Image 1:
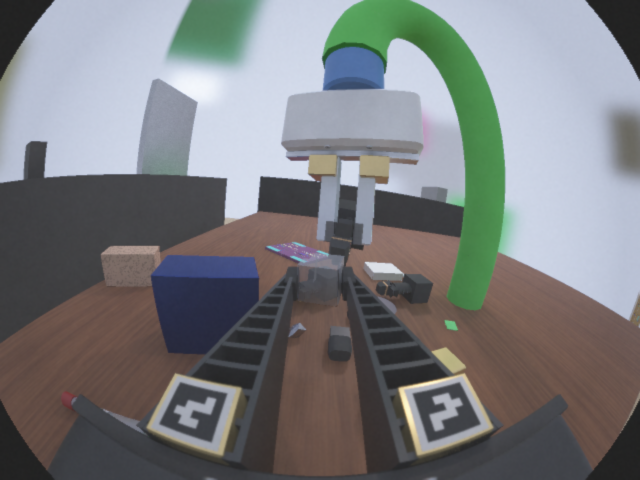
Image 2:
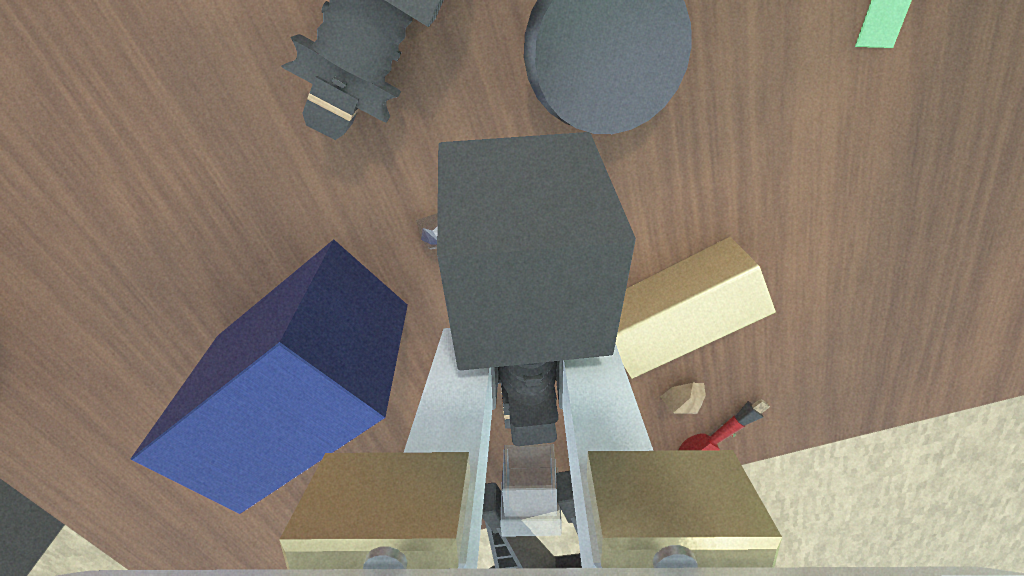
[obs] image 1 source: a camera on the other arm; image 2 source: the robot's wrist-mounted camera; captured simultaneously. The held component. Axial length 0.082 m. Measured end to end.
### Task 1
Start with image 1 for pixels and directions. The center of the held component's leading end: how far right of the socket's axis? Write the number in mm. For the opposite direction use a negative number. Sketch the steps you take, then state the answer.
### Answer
Tip at (337, 254), socket at (328, 268)
Gap along the axis ≈ 27.7 mm
Pushed straight in, it lands at (328, 267)
Its miss has a component of 0.2 px right
Scale that way ≈ 1.63 px/mm
Offset = 0.2 / 1.63 = 0.1 mm
So: 0.1
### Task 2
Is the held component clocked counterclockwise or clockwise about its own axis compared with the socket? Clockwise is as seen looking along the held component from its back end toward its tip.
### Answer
counterclockwise
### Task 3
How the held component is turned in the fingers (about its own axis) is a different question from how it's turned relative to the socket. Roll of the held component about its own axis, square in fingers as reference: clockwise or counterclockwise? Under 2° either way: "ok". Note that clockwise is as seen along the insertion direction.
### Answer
counterclockwise
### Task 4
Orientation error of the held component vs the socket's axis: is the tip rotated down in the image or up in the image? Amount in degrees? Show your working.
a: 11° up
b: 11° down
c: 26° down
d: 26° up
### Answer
Tip at (337, 254)
50 mm back along its center line: (348, 229)
If it were straight, that would be at (347, 238)
The difference has a component of 9.9 px up in the image
At about 1.06 px/mm, that's 9.9 / 1.06 = 9.3 mm
Its back end leans asin(9.3 / 50) = 11° that way, so its tip points down in the image
So: b
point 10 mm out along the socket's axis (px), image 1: (332, 263)
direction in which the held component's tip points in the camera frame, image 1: [-0.27, 0.40, -0.87]
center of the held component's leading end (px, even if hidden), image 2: (527, 411)
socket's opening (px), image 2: (529, 465)
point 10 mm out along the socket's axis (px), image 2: (528, 446)
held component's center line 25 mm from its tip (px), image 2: (526, 363)
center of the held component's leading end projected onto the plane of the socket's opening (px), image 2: (529, 466)
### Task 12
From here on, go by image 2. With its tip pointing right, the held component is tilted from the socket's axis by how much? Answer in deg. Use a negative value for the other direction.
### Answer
-1
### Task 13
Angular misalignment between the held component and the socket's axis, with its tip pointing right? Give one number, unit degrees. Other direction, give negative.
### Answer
-1
